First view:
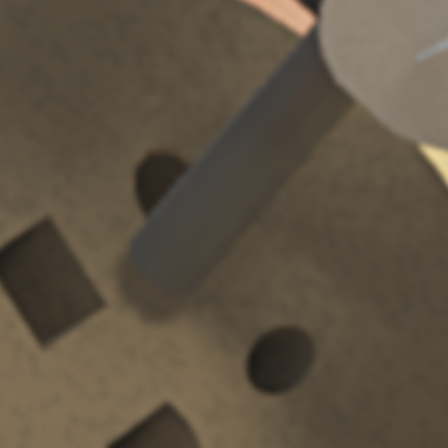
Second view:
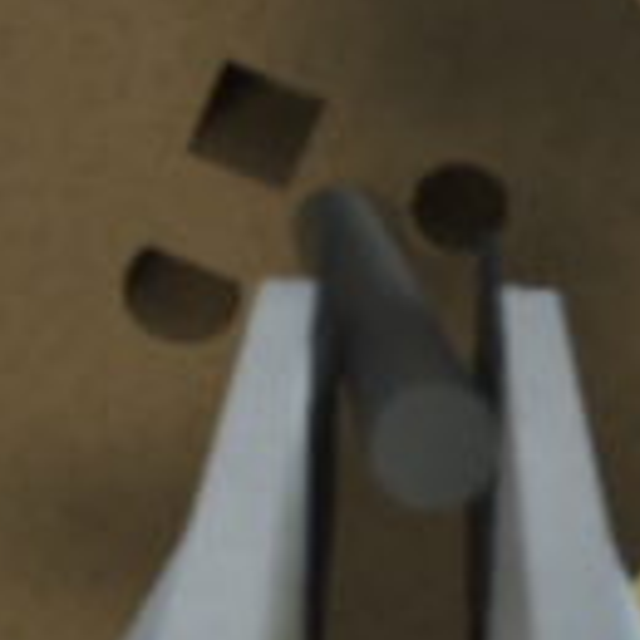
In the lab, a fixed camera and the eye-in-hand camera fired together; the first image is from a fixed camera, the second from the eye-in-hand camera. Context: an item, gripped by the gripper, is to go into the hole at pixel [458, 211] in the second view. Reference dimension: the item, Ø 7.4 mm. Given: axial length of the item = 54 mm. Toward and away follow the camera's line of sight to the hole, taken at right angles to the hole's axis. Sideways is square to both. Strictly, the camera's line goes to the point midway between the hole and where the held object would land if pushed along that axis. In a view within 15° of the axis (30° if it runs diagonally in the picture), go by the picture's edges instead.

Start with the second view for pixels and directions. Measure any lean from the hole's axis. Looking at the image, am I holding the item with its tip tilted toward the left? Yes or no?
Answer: Yes
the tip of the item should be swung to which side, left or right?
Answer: right
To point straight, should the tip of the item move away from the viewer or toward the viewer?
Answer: toward
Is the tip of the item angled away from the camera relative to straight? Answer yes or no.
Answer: yes
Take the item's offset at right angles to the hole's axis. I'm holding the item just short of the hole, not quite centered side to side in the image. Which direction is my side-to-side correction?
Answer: Rightward.
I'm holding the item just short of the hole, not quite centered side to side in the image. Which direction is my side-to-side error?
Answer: Leftward.
